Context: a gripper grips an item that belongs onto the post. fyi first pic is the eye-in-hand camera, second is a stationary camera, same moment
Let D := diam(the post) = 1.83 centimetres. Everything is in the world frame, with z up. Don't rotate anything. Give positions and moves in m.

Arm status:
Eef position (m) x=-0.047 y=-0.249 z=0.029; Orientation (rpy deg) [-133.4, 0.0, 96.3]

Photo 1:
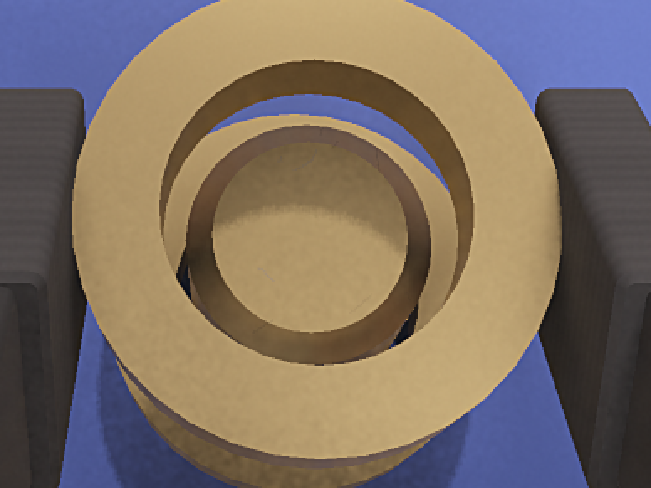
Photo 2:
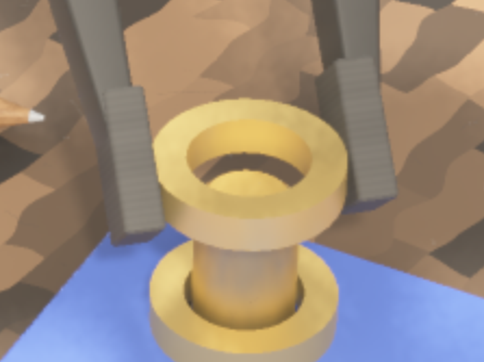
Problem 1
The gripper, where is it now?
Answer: x=-0.047 y=-0.249 z=0.029
